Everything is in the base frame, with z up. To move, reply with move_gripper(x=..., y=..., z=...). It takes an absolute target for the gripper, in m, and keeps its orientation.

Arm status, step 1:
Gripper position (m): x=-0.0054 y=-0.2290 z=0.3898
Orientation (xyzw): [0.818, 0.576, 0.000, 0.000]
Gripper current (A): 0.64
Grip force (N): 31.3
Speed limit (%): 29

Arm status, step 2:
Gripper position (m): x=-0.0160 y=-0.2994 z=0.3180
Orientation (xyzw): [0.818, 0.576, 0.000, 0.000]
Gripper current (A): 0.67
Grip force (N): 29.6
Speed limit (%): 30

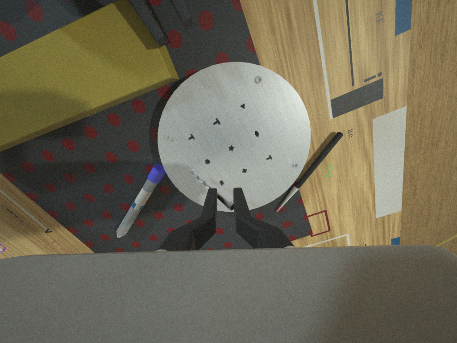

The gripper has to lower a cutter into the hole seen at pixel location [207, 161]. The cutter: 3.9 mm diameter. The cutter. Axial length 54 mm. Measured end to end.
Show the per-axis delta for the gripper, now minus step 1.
x=-0.0106 y=-0.0704 z=-0.0718

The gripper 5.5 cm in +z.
move_gripper(x=-0.0160, y=-0.2994, z=0.3730)
